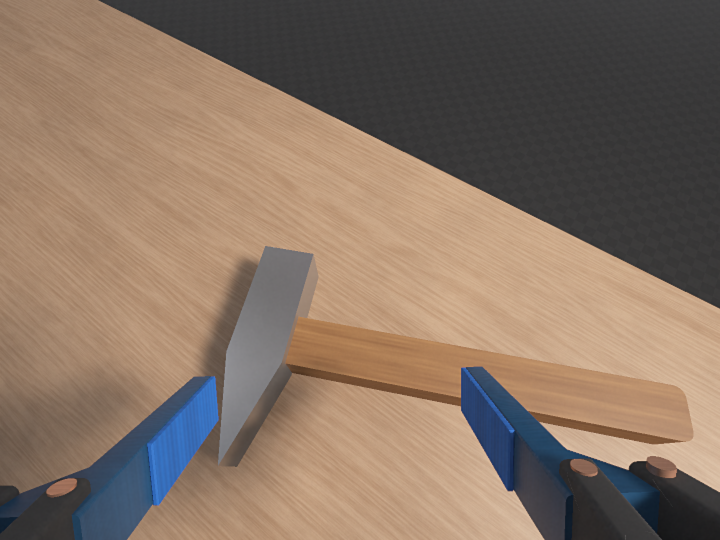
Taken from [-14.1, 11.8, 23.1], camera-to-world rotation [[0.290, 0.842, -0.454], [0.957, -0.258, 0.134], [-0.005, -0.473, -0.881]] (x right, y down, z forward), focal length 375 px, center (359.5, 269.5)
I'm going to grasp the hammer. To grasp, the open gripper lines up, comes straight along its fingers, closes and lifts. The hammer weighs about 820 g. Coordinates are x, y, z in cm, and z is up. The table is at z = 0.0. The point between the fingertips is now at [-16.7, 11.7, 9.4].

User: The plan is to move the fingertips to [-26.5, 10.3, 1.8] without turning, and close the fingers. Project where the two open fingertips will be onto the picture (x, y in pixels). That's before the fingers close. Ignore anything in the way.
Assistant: [217, 272] and [351, 268]

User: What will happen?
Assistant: It swings in the fingers, since they grip too far from its center of mass.

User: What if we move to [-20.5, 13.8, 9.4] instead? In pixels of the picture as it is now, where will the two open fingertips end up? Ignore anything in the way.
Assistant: [257, 287] and [468, 280]

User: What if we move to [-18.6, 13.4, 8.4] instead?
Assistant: [262, 342] and [473, 335]

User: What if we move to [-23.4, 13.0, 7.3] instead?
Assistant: [241, 260] and [417, 255]

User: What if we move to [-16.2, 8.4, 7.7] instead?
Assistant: [143, 446] and [373, 438]

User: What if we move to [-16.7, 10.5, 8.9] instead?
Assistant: [186, 411] and [425, 402]

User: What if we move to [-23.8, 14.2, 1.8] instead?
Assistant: [284, 294] and [421, 289]

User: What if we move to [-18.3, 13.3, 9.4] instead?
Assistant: [254, 343] and [482, 335]
